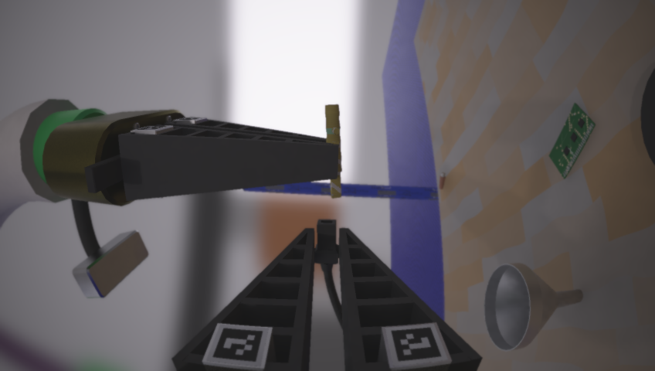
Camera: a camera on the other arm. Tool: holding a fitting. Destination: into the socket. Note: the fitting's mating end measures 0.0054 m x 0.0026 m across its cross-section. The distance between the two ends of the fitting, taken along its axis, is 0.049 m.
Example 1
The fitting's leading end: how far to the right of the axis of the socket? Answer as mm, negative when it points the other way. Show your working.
Tip at [336, 197], socket at [326, 221]
Gap along the axis ≈ 11.2 mm
Pushed straight in, it lands at [336, 216]
Its miss has a component of 9.3 px to the right
Scale that way ≈ 1.87 px/mm
Offset = 9.3 / 1.87 = 5.0 mm
Answer: 5.0

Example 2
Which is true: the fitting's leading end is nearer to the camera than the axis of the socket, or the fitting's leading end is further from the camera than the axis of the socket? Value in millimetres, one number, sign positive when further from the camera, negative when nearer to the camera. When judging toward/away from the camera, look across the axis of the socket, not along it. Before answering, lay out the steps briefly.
Tip at [336, 197], socket at [326, 221]
Gap along the axis ≈ 11.2 mm
Pushed straight in, it lands at [336, 216]
Its miss has a component of 4.8 px further from the camera
Scale that way ≈ 0.75 px/mm
Offset = 4.8 / 0.75 = 6.4 mm
Answer: 6.4

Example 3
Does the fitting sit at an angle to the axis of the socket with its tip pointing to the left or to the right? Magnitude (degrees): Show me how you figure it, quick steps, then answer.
Tip at [336, 197]
30 mm back along its center line: [333, 141]
If it were straight, that would be at [336, 141]
The difference has a component of 2.7 px to the left
At about 1.97 px/mm, that's 2.7 / 1.97 = 1.4 mm
Its tail end leans asin(1.4 / 30) = 3° that way, so its tip points to the right
Answer: 3° right

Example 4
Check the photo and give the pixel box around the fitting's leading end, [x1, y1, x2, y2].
[330, 195, 341, 198]

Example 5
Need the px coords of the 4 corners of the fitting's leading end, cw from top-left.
[330, 197], [340, 195], [341, 197], [331, 198]

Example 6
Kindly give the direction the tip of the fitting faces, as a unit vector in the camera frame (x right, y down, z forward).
[0.06, 0.96, 0.28]

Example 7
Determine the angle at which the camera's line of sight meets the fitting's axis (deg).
70

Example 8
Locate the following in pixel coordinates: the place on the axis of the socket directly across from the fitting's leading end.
[326, 201]
